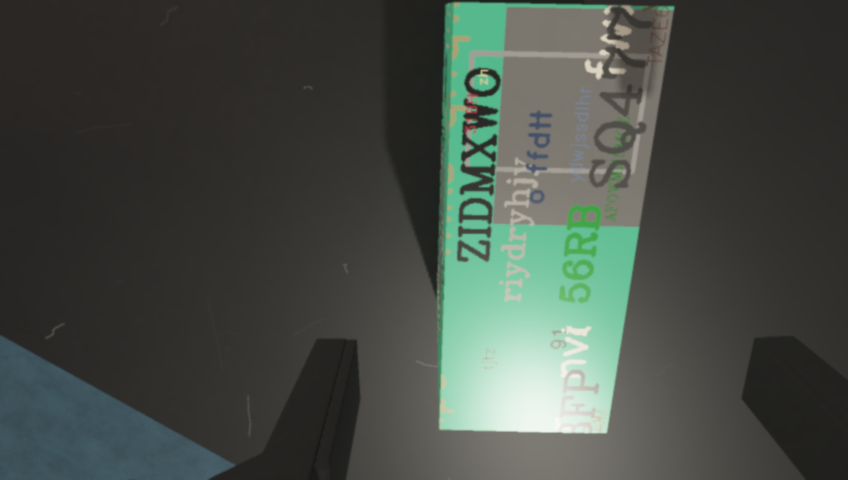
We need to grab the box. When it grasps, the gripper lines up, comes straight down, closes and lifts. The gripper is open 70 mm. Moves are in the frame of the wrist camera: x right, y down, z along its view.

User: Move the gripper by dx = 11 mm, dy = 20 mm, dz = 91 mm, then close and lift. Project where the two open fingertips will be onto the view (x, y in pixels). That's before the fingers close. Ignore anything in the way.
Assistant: (420, 368) and (629, 368)

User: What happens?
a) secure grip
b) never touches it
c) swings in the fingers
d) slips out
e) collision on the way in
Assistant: a

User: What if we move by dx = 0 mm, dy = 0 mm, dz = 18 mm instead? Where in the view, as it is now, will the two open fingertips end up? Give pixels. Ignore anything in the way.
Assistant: (369, 351) and (702, 349)

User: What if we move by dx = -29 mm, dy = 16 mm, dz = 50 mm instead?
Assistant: (272, 389) and (536, 388)

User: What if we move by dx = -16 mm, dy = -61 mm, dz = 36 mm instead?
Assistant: (310, 87) and (599, 84)
